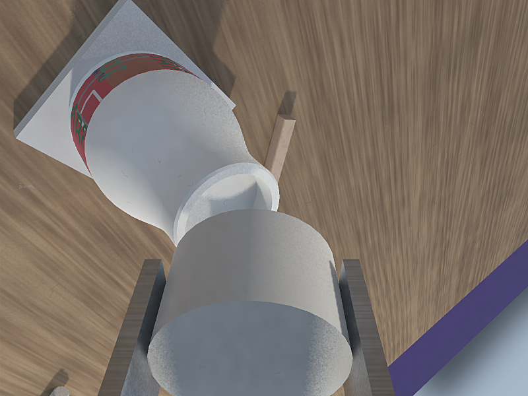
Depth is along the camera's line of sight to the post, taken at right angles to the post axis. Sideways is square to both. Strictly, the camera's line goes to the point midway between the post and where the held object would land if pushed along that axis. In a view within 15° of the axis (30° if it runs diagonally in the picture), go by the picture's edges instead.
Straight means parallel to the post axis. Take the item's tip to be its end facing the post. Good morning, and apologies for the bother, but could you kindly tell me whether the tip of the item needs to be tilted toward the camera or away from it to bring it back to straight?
Toward
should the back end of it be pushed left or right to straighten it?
right
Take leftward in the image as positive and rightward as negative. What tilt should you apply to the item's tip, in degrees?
29°
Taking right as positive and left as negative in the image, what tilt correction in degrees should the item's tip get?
-29°
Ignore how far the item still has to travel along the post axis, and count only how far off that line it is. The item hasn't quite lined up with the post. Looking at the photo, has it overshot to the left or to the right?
It has overshot to the left.
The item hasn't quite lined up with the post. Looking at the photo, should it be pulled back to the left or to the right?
It should be pulled back to the right.
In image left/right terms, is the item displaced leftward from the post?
Yes
